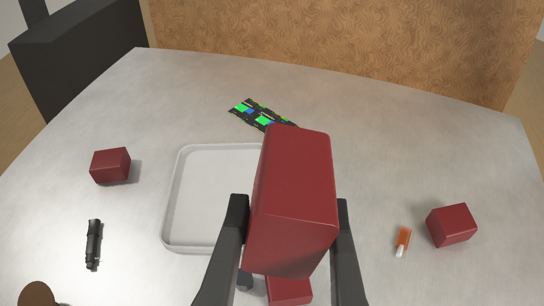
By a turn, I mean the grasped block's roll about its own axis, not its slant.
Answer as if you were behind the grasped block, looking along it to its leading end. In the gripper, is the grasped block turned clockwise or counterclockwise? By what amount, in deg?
clockwise, 11°

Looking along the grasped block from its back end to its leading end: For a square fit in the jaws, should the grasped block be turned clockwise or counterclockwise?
counterclockwise

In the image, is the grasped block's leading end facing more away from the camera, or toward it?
away
